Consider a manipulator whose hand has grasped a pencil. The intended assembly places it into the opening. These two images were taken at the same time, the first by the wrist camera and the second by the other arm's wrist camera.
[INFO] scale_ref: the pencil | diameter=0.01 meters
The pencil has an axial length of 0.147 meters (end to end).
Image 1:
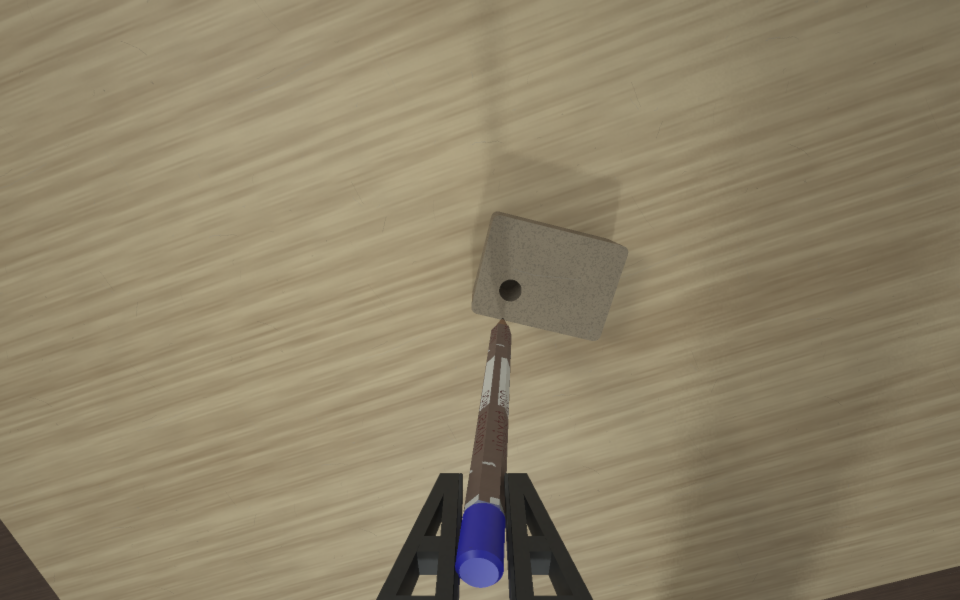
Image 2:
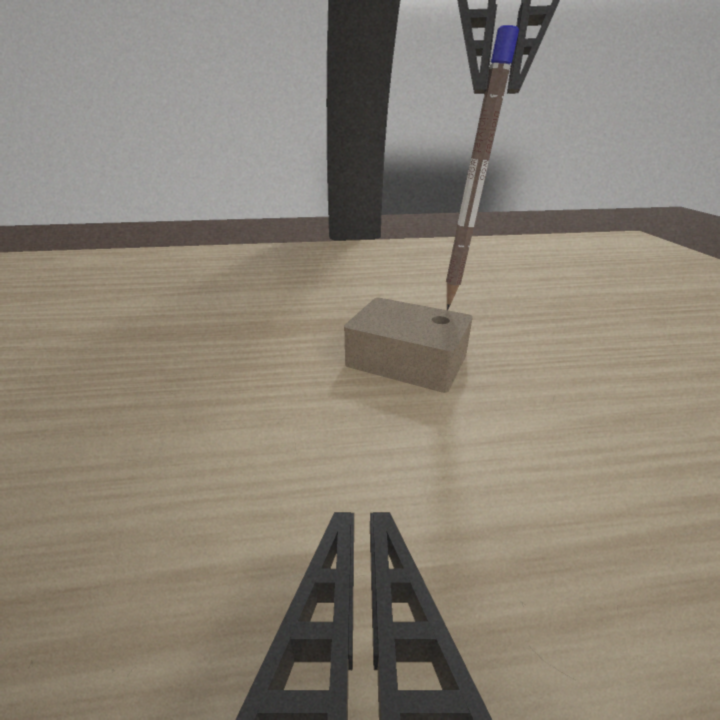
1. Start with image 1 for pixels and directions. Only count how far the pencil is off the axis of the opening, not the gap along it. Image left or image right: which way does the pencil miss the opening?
Image left
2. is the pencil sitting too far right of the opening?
no
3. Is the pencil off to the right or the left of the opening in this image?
The left
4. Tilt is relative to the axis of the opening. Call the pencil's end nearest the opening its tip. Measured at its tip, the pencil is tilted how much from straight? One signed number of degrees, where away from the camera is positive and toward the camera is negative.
-2°
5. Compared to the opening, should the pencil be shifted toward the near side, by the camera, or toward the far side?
Toward the near side, 13.7 mm.
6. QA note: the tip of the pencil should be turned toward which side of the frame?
Left
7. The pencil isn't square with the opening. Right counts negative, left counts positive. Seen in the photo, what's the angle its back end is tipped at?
5°
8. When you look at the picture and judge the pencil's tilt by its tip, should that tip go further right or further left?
The tip should go further left.
